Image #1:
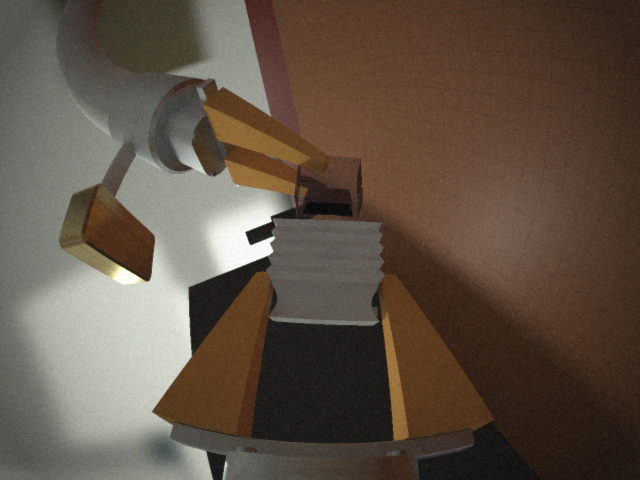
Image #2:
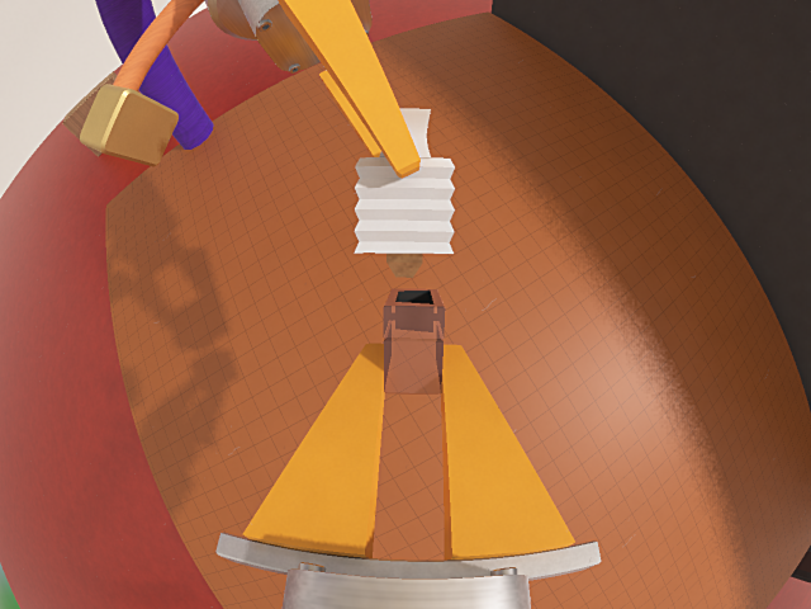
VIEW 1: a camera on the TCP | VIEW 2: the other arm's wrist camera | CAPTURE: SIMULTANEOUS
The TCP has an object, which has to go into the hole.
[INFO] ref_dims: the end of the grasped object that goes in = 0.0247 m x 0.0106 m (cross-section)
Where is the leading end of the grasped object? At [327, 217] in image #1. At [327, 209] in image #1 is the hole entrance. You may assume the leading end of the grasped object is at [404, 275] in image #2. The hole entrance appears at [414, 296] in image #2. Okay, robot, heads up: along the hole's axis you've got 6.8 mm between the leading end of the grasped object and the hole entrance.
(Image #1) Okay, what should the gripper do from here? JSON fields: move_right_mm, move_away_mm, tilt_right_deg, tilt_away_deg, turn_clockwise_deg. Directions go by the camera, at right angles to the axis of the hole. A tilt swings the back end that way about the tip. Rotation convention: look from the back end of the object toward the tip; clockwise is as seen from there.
{"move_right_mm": -0.2, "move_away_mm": 3.4, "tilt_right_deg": 0, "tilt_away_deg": 0, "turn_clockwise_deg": 1}
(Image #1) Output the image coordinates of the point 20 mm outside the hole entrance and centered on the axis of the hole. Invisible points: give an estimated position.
[326, 246]
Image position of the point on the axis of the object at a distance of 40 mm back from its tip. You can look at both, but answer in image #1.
[324, 303]
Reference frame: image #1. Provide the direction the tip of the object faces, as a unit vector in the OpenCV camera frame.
[0.05, -0.90, 0.42]
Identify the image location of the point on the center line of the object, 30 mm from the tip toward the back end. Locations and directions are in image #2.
[405, 183]
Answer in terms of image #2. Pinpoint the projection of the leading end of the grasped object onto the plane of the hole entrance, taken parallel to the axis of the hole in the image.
[404, 295]
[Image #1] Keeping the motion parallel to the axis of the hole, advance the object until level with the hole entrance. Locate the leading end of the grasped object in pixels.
[328, 205]
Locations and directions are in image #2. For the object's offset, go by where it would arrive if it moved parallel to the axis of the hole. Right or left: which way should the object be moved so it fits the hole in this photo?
right
